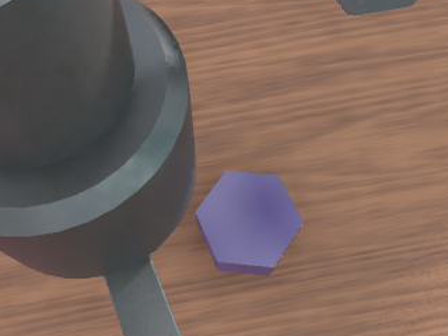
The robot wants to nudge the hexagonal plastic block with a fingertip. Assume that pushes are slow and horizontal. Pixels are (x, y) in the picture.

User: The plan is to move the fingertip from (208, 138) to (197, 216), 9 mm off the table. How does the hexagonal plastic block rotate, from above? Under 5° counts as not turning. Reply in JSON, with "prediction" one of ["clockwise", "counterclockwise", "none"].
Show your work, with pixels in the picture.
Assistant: In the picture, it goes mostly down.
The center of mass is at (247, 223).
The push's line passes left of the center of mass.
Pushing down, left of the center of mass, turns it counterclockwise.
Answer: {"prediction": "counterclockwise"}
